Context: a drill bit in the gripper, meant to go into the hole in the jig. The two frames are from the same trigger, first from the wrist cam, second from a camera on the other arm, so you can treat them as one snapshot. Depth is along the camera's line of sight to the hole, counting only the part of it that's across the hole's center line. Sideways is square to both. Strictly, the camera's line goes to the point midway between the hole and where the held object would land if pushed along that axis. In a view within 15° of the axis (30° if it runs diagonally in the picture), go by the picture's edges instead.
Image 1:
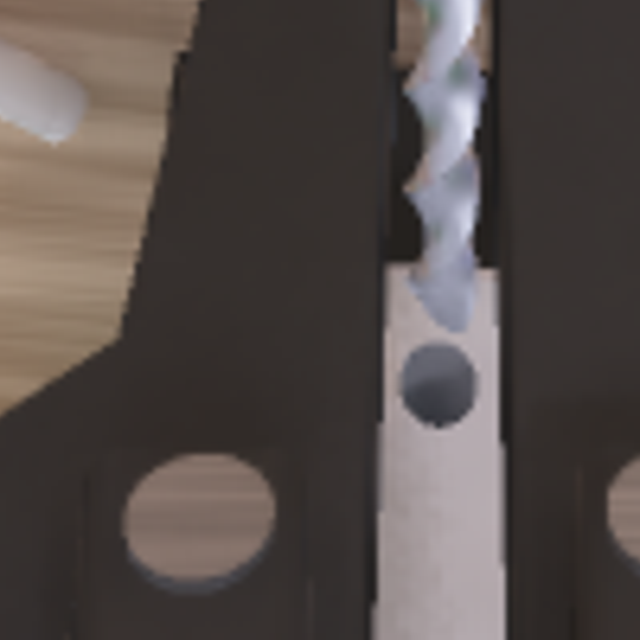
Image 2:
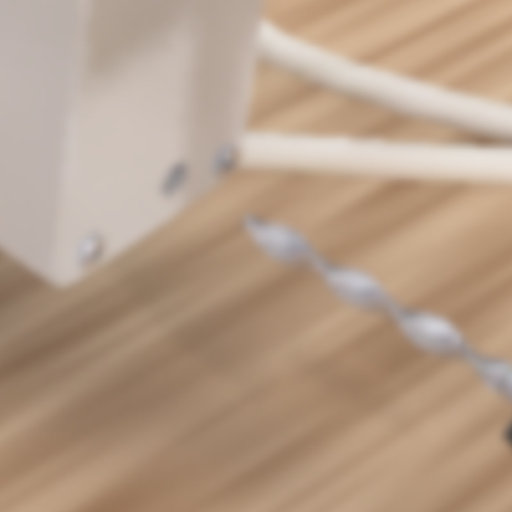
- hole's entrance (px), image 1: (438, 384)
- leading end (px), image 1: (441, 304)
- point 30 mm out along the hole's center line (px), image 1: (511, 219)
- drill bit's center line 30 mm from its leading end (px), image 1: (442, 48)
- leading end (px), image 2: (247, 222)
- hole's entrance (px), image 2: (174, 179)
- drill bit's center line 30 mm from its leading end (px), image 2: (442, 340)
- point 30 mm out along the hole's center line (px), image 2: (351, 288)
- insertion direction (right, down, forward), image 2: [-0.74, -0.41, 0.53]
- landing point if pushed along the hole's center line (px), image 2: (181, 181)
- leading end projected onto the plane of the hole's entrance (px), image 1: (417, 364)

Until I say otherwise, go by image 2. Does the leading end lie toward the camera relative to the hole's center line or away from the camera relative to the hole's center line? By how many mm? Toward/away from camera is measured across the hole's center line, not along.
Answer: away, 1.9 mm

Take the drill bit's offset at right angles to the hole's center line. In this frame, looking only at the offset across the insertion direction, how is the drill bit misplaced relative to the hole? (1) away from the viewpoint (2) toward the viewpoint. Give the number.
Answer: 1

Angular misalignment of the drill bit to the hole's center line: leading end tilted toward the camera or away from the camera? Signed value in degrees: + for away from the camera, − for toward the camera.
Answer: -11

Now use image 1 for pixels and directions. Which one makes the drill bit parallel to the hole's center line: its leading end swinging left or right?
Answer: left

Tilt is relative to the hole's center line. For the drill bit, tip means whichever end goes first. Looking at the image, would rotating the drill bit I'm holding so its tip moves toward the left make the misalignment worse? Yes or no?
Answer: No

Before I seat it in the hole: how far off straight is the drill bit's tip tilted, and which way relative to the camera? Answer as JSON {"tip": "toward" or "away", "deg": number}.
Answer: {"tip": "toward", "deg": 3}

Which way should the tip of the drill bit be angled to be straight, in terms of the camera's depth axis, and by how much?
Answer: Away from the camera, 3°
